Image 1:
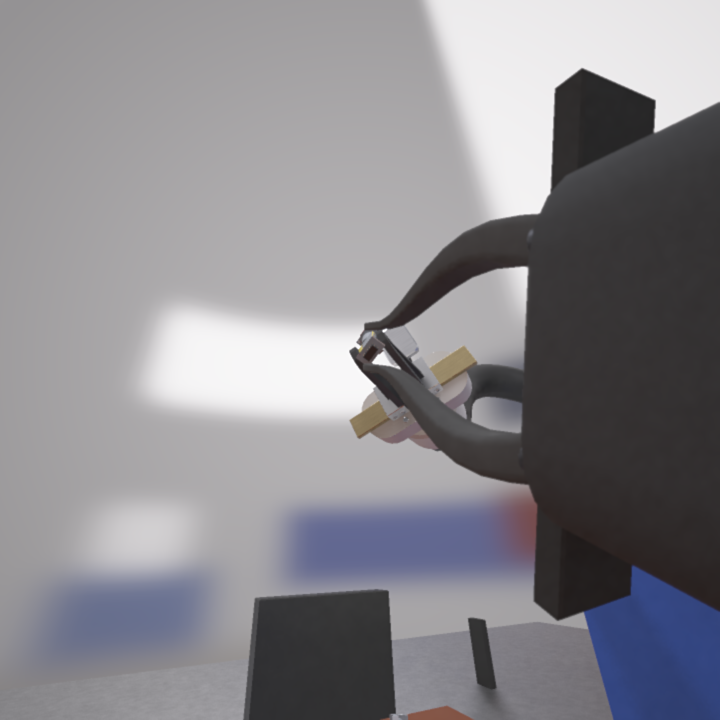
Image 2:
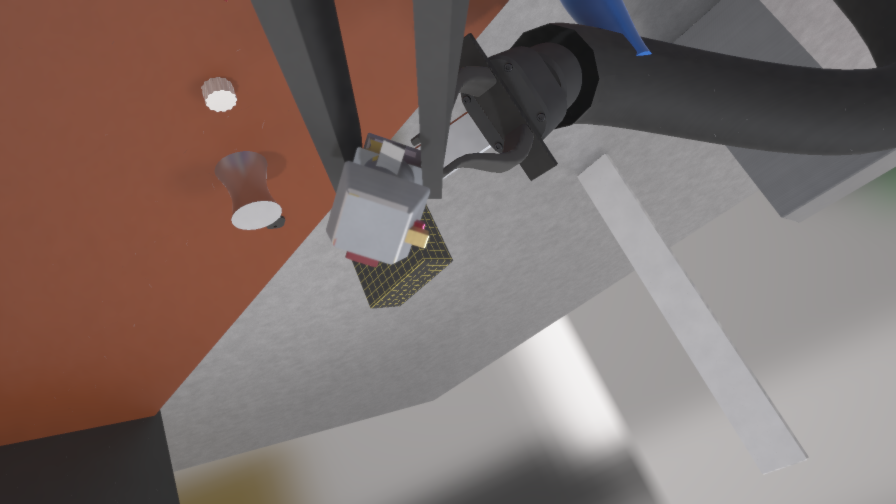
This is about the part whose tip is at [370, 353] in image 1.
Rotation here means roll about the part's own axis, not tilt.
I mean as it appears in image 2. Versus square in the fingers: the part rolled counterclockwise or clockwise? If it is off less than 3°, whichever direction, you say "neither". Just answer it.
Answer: Clockwise

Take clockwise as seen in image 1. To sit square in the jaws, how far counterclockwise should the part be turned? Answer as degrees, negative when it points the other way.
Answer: -19
